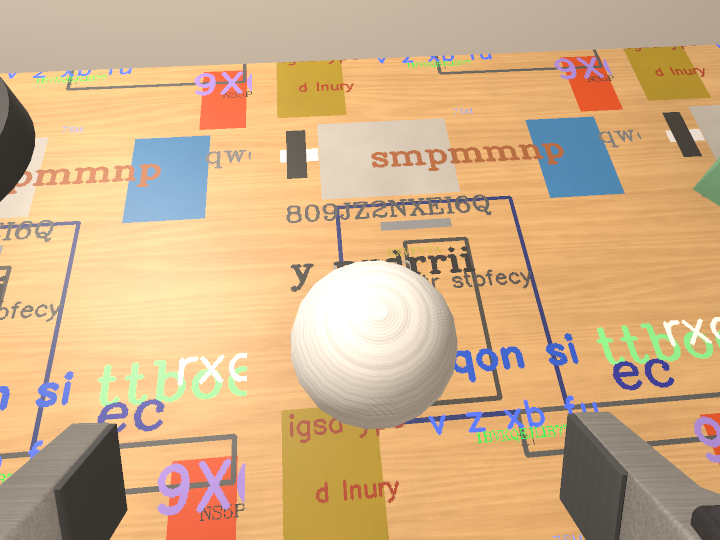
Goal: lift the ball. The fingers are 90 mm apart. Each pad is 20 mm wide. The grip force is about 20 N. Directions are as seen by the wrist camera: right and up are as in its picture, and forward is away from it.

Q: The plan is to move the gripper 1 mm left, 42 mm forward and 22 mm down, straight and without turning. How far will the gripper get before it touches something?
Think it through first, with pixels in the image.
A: Path of the gripper's tip: (346, 461) to (346, 479)
Height above the table: 106 mm to 58 mm
Nothing is in the way.
Answer: All the way

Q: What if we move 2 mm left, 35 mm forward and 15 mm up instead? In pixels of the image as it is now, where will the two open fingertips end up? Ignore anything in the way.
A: (176, 360) and (502, 354)

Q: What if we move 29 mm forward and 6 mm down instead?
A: (176, 446) and (517, 437)

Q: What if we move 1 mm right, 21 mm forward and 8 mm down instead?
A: (167, 462) and (529, 453)

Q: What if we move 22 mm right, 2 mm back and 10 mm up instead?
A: (230, 418) and (675, 409)

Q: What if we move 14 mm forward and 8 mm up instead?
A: (152, 407) and (538, 399)

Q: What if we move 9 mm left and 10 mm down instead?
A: (79, 514) and (520, 501)
